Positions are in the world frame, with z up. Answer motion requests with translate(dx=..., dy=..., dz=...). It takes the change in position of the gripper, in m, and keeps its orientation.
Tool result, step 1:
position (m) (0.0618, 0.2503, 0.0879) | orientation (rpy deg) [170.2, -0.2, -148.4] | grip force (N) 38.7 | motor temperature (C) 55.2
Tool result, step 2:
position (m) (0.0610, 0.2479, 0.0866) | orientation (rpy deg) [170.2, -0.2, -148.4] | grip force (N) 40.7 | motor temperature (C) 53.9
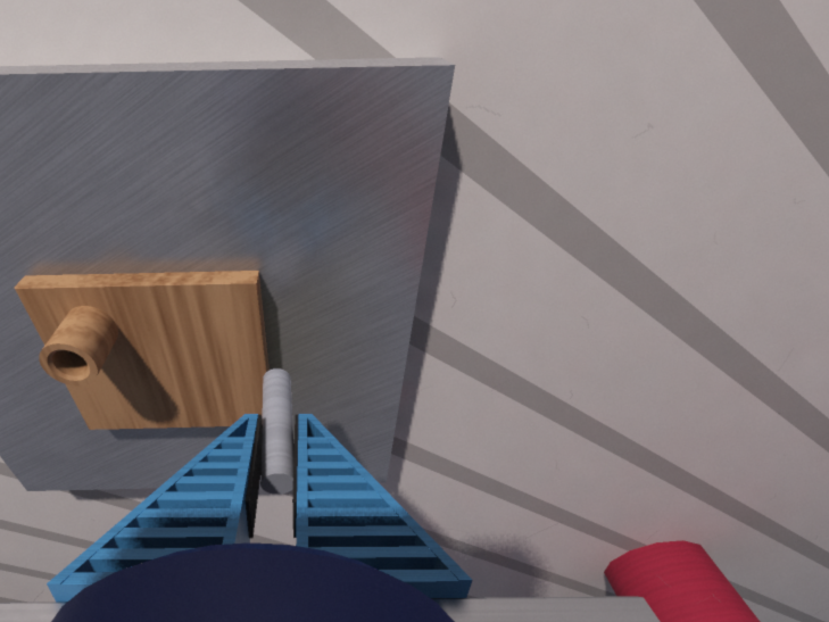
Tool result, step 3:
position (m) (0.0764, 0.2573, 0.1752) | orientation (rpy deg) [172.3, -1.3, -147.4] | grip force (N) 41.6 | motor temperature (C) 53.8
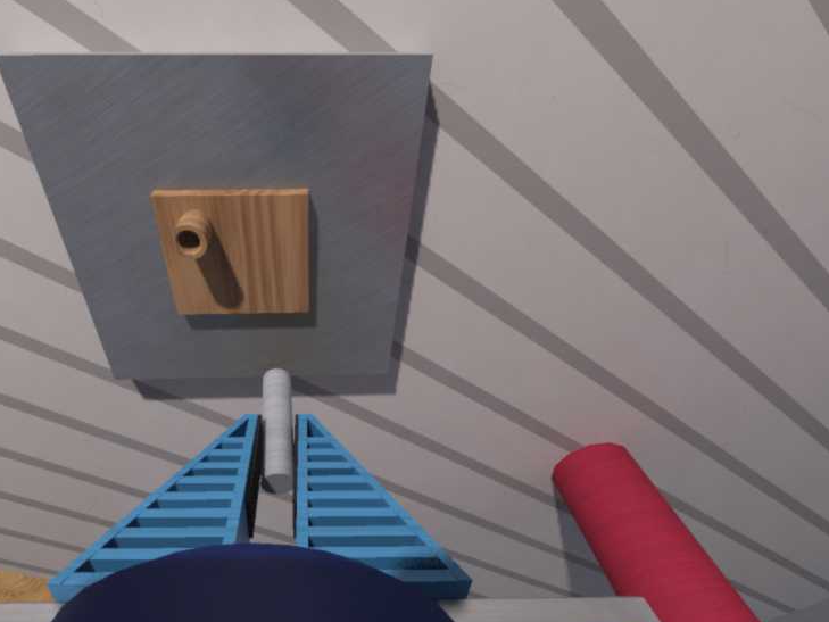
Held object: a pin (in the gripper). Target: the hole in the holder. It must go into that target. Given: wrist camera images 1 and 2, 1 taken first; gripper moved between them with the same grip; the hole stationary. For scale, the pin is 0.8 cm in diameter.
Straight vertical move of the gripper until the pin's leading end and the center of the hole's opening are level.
translate(dx=0.0000, dy=0.0000, dz=-0.0890)
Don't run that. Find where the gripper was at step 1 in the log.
(0.0618, 0.2503, 0.0879)
